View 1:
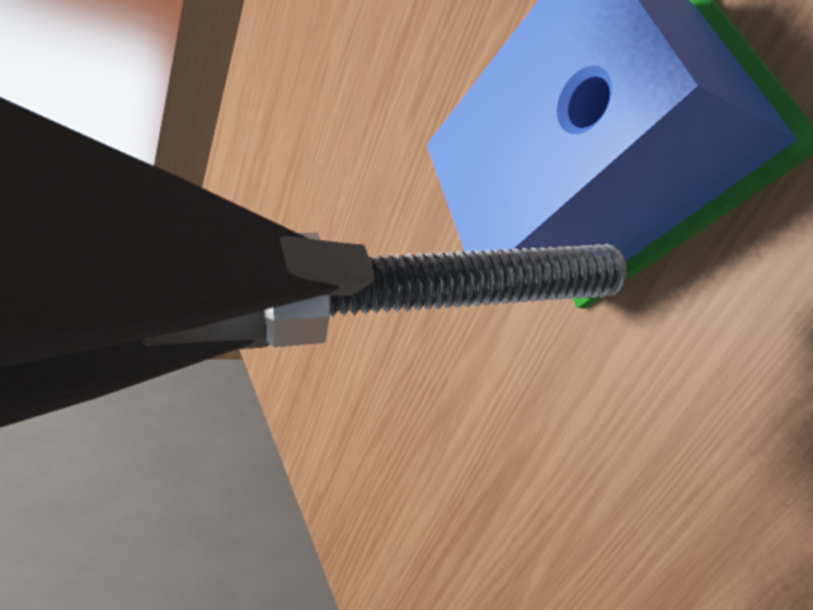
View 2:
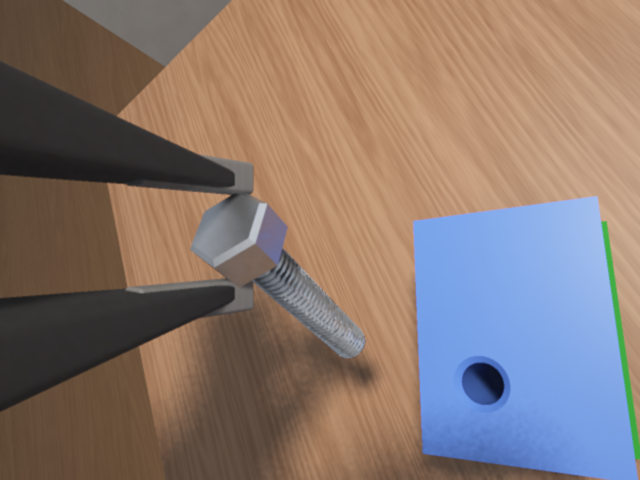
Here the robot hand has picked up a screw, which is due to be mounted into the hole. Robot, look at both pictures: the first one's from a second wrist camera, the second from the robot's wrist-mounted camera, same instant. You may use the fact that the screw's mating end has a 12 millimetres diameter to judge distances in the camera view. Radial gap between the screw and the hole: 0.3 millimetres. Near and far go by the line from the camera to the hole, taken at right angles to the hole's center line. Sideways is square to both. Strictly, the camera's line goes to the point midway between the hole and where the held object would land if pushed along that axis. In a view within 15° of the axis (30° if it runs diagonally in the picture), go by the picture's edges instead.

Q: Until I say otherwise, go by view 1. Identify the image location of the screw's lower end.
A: (610, 270)
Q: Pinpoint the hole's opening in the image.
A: (583, 100)
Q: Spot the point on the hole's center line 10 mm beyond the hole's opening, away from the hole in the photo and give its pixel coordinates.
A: (556, 89)
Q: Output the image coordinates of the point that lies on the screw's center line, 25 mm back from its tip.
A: (509, 276)
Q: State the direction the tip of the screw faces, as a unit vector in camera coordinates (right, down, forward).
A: [0.96, -0.07, 0.27]
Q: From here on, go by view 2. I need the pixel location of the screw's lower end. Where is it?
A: (350, 343)
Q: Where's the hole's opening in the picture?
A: (481, 383)
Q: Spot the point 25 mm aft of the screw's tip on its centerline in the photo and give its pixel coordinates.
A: (320, 314)
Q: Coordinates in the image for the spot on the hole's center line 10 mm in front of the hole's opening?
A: (473, 386)
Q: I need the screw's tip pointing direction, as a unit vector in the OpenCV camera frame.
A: [0.43, 0.54, 0.73]
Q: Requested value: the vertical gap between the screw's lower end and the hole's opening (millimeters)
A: 3.0
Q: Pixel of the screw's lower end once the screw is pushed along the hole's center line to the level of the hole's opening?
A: (354, 343)
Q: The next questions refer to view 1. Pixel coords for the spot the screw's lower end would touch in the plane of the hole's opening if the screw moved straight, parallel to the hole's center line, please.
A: (618, 271)
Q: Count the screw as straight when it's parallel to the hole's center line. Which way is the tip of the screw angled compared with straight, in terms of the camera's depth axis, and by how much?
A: Toward the camera, 15°
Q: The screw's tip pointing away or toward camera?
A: toward
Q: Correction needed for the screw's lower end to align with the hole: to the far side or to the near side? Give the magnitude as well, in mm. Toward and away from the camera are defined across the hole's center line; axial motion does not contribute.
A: 27.8 mm to the far side
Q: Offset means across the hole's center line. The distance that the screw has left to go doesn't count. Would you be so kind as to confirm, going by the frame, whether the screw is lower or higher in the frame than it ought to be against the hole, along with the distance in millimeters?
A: Lower, 35.1 mm
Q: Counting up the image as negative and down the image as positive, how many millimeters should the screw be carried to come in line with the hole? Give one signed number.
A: -35.1 mm
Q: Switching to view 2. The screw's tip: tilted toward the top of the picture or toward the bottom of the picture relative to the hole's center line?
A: Down
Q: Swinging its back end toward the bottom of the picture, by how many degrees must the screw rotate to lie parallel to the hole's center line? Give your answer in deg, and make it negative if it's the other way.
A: 20
